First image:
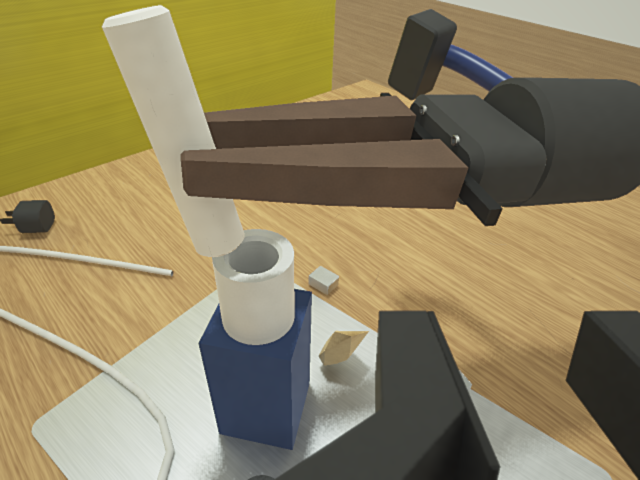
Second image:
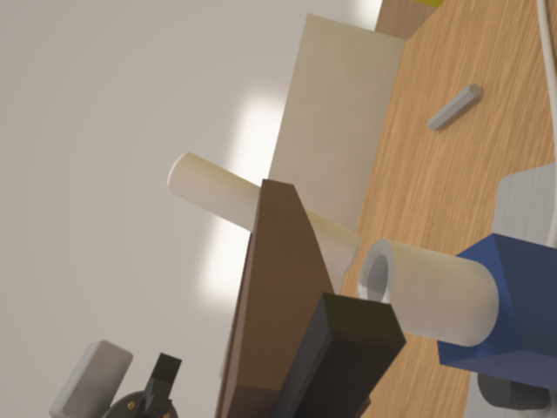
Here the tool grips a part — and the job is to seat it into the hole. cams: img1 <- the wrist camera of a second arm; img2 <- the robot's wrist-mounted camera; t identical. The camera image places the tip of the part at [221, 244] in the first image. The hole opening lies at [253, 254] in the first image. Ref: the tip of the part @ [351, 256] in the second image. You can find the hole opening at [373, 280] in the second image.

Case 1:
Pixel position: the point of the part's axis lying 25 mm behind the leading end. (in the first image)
[204, 200]
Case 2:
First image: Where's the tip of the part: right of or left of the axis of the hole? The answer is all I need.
Left
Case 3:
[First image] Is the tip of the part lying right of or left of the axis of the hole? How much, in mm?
15.0 mm left
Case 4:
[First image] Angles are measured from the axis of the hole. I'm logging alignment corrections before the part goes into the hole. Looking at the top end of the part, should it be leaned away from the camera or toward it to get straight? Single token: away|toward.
toward
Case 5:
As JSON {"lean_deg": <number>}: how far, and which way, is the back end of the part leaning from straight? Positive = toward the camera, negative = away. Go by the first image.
{"lean_deg": -8}
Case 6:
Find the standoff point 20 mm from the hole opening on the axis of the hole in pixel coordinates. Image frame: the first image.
[250, 222]
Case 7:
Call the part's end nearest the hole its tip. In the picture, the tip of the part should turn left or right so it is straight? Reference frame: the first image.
left
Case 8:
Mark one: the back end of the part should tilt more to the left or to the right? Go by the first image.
right
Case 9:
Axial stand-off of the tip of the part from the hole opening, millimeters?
9.3 mm
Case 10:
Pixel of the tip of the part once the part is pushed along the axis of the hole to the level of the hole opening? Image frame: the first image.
[223, 258]
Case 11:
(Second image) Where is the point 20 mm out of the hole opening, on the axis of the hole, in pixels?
[334, 270]
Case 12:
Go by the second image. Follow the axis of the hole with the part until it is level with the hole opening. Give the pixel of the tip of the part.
[368, 260]
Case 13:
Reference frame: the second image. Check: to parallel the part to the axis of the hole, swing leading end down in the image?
No
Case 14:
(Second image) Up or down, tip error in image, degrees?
Down 13°
